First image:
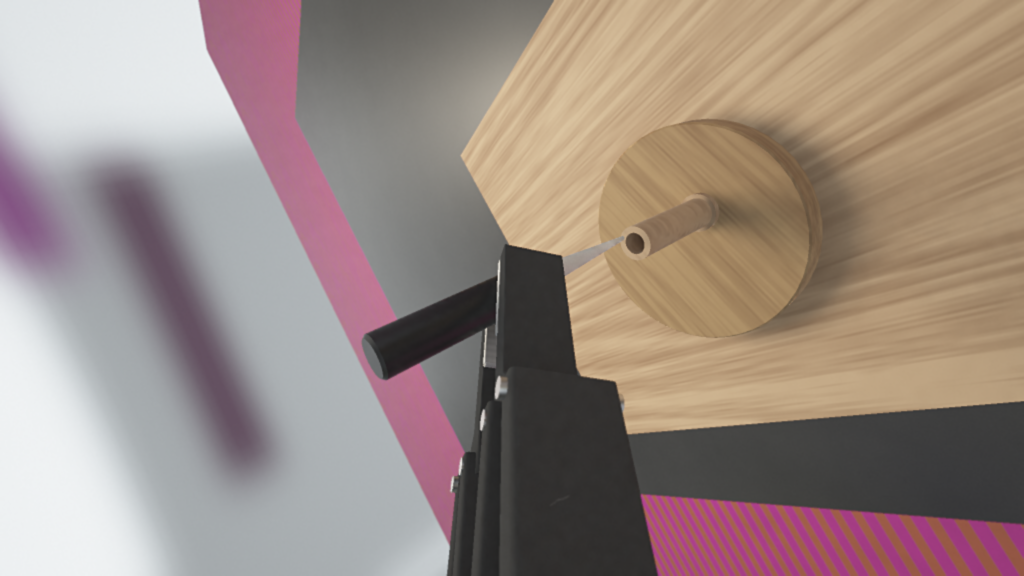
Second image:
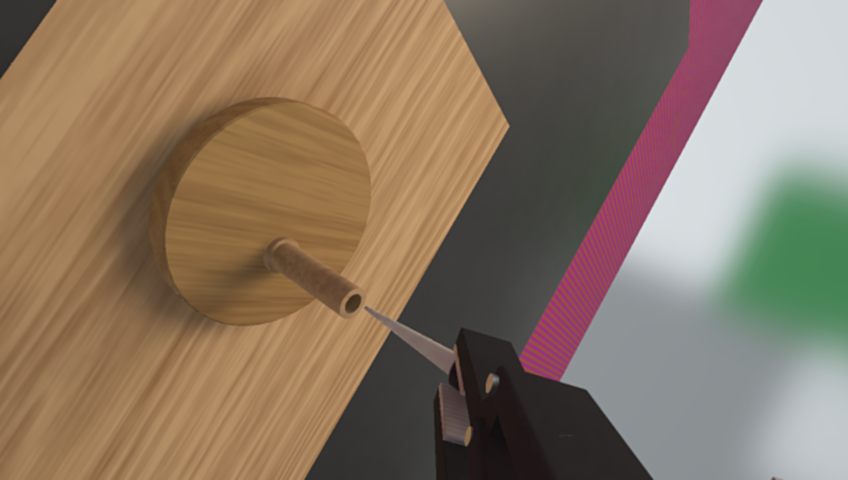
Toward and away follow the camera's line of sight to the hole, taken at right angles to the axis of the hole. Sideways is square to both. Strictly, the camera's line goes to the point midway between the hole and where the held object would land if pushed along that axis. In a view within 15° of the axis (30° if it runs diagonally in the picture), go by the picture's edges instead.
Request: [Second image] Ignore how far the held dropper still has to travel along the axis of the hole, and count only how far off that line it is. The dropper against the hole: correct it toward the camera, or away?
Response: toward the camera
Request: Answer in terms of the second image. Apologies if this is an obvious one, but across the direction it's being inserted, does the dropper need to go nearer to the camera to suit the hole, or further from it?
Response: nearer
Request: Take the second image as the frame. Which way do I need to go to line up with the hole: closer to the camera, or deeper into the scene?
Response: Closer to the camera.
